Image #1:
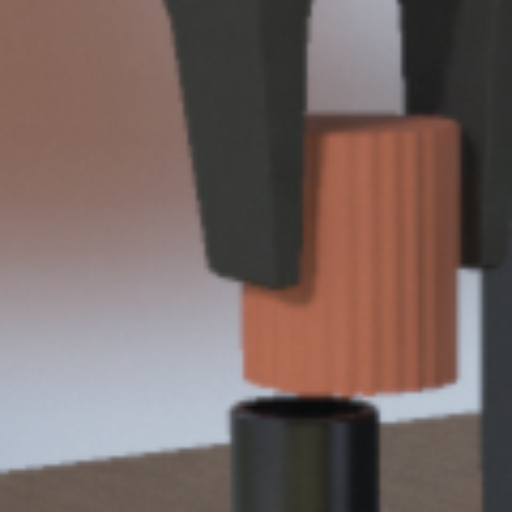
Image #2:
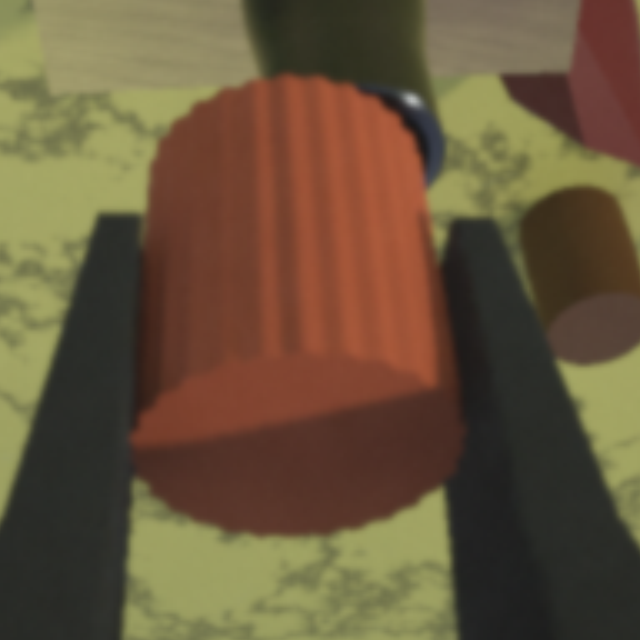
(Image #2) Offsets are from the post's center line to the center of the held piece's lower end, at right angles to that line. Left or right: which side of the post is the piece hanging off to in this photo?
left

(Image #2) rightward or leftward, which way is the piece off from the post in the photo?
leftward
